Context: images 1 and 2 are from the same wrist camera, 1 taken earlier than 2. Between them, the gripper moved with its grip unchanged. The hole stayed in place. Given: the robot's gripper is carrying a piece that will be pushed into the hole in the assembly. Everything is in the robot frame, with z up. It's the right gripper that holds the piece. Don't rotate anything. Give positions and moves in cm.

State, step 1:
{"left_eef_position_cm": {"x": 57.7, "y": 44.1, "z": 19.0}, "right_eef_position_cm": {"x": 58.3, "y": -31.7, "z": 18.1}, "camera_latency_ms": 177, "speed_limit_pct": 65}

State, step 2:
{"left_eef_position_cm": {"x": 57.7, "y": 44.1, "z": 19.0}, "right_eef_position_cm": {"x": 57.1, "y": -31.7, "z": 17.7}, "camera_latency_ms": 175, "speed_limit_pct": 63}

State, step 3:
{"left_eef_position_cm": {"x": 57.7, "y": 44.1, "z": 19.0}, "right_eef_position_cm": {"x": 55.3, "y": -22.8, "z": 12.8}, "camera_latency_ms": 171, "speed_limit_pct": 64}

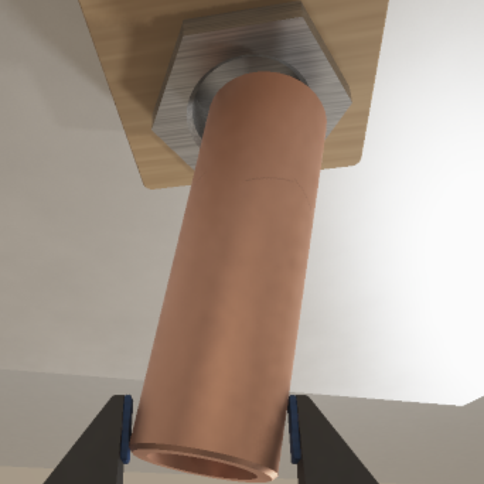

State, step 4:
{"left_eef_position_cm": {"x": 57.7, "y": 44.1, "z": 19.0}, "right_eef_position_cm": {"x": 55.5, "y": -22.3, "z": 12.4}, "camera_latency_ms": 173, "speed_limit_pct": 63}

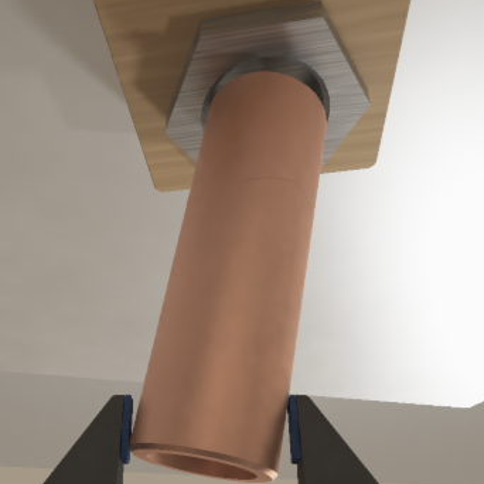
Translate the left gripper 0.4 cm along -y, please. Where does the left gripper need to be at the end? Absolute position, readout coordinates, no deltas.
{"x": 57.7, "y": 43.7, "z": 19.0}
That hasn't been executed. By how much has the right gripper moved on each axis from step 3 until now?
{"x": 0.2, "y": 0.5, "z": -0.4}
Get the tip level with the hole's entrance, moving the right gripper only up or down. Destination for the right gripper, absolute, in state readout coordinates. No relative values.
{"x": 55.5, "y": -22.3, "z": 11.9}
